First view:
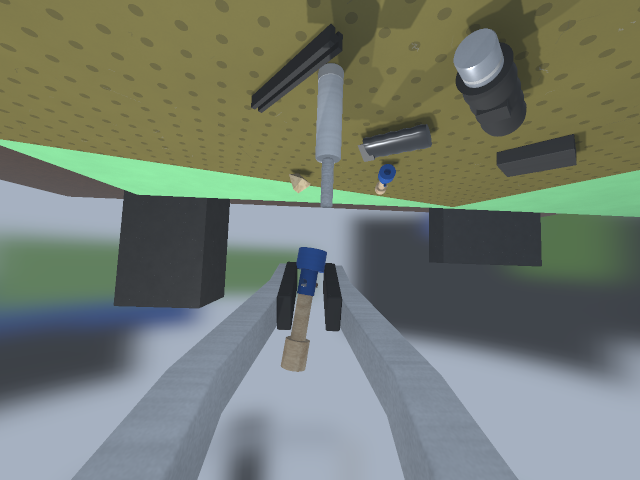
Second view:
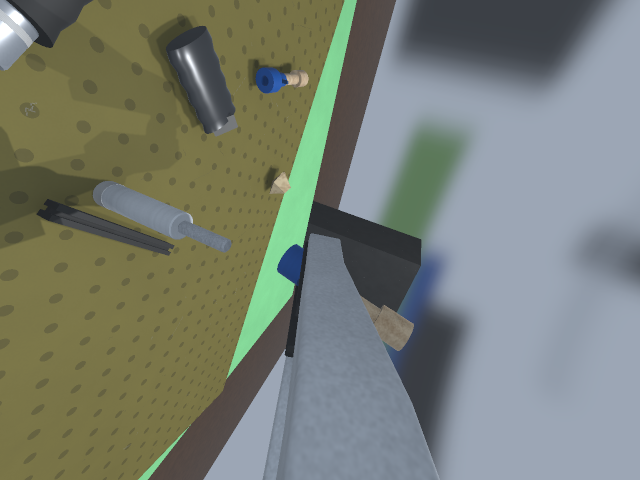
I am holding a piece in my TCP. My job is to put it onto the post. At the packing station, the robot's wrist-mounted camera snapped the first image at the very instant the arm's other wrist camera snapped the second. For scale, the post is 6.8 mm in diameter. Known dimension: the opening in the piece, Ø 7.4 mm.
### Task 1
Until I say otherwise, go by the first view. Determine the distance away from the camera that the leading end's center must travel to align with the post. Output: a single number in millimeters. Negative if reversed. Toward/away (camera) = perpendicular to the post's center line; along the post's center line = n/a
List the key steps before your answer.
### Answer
The first view: leading end at [313, 250], post at [326, 207]
The second view: leading end at [287, 258], post at [227, 246]
Let g be the gap along the axis, d the offset away from the first view's camera, and s the offset to the right in the first view
s ≈ -6.9 mm
In the first view it looks 27.0 mm out along the axis: 0.98 g + 0.2 d + 0.01 s = 27.0
In the second view it looks -7.0 mm across the axis (down is positive): -0.66 d - 0.75 s = -7.0
Solving: g = 23.9 mm, d = 18.4 mm
Answer: -18.4
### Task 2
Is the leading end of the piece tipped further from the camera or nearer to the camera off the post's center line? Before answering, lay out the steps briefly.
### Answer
If it were straight, the piece would be seen about 88° from end-on
It's seen about 81° from end-on
Its rear end leans 88 - 81 = 7° nearer to the camera, so its leading end points further from the camera
Answer: Further
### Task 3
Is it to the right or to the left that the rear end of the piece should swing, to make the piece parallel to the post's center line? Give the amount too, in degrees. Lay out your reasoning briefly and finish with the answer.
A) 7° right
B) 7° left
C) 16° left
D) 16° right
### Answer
Leading end at [313, 250]
50 mm back along its center line: [298, 333]
If it were straight, that would be at [310, 331]
The difference has a component of 10.6 px to the left
At about 1.66 px/mm, that's 10.6 / 1.66 = 6.4 mm
Its rear end leans asin(6.4 / 50) = 7° that way, so its leading end points to the right
Answer: A
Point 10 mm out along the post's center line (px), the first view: [325, 224]
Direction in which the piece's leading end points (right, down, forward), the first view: [0.16, -0.97, 0.19]
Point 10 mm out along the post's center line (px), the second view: [245, 254]
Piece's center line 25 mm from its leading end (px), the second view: [326, 284]
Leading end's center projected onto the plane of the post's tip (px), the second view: [249, 242]
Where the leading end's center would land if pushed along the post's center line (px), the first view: [314, 212]
